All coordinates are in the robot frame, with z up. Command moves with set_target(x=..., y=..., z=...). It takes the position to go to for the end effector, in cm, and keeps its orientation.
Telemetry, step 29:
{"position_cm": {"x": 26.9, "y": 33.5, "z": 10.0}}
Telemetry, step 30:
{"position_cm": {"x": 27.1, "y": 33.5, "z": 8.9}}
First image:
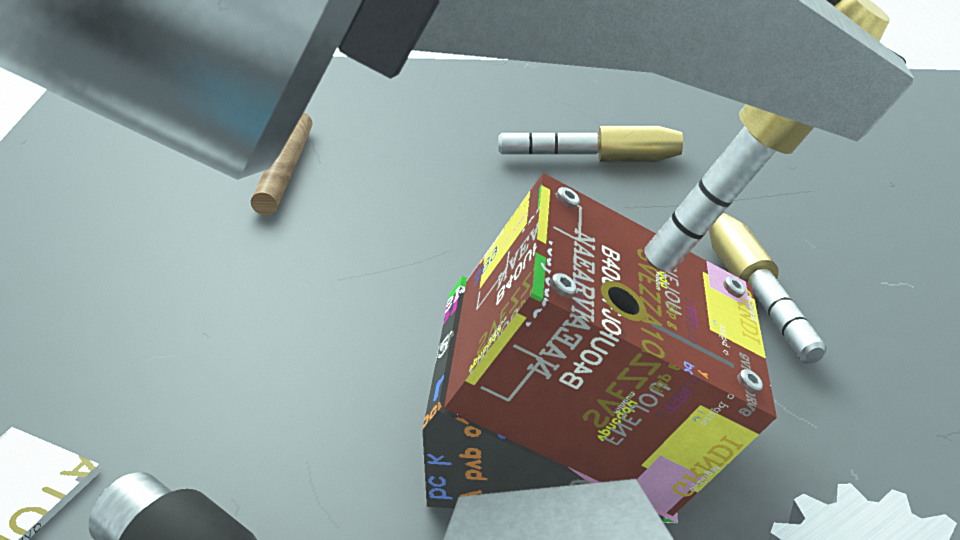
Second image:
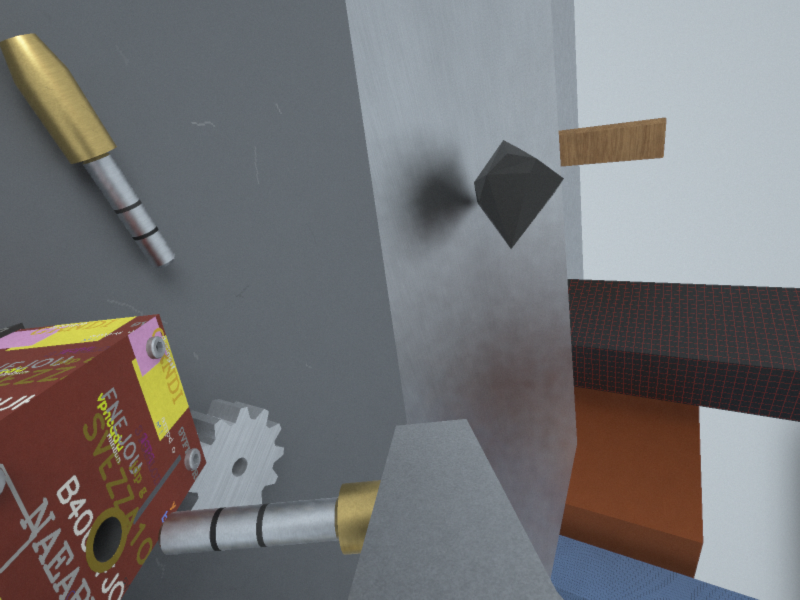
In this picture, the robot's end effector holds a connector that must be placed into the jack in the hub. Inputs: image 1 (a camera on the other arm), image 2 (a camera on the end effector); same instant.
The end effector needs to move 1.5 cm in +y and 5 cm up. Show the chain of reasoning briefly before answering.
Now at {"x": 27.1, "y": 33.5, "z": 8.9}
Move by {"x": 0.0, "y": 1.5, "z": 5.0}
x: 27.1 + 0.0 = 27.1
y: 33.5 + 1.5 = 35.0
z: 8.9 + 5.0 = 13.9
So: set_target(x=27.1, y=35.0, z=13.9)
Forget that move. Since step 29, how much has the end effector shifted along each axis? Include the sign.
{"x": 0.2, "y": 0.0, "z": -1.1}
